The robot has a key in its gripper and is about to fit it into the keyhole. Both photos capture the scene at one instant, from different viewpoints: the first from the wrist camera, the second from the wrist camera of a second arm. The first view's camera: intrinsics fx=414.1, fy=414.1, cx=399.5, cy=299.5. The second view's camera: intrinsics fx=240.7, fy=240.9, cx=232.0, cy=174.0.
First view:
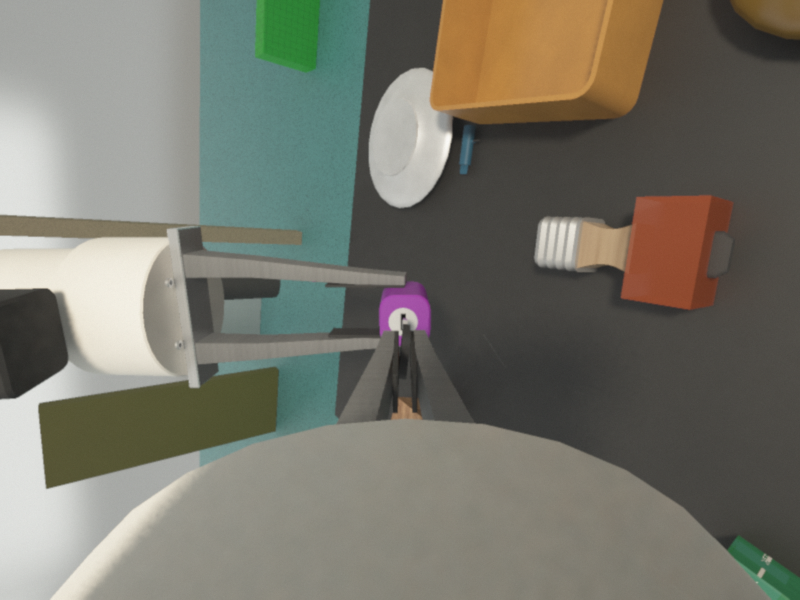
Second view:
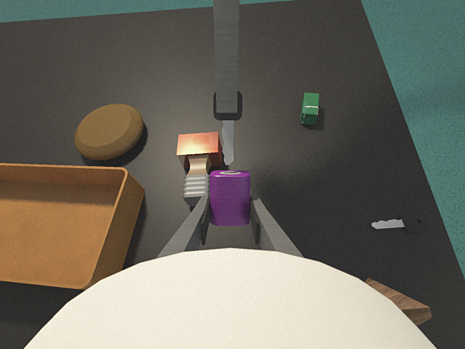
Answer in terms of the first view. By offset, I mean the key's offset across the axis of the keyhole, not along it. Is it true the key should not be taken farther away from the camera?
No
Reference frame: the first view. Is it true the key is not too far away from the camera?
Yes
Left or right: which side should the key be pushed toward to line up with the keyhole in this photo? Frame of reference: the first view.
left
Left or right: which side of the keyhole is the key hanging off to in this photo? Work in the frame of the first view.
right
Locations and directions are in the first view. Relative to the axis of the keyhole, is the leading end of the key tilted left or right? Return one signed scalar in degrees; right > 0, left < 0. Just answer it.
0
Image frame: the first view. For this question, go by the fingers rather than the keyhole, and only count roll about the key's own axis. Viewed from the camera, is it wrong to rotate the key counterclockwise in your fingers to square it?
No
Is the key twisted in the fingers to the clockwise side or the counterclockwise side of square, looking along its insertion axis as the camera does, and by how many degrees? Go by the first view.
the clockwise side, 6 degrees
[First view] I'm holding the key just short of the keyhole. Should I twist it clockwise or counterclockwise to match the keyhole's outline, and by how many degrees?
Counterclockwise, 6 degrees.
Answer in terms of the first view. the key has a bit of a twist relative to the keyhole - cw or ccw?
cw
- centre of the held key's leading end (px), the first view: [404, 321]
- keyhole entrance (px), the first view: [403, 322]
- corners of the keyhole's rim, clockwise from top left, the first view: [400, 313], [405, 313], [405, 330], [400, 330]
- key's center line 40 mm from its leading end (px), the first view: [404, 353]
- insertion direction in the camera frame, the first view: [0.01, -0.24, 0.97]
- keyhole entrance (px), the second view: [230, 172]
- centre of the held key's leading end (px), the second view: [227, 164]
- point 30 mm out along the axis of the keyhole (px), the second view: [230, 126]
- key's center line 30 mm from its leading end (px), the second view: [227, 117]
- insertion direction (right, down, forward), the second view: [0.00, 0.99, 0.15]
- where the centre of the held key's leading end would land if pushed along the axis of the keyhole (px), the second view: [227, 172]
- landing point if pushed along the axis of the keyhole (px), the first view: [404, 318]
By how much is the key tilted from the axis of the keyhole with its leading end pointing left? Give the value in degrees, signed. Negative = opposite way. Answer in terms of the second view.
0
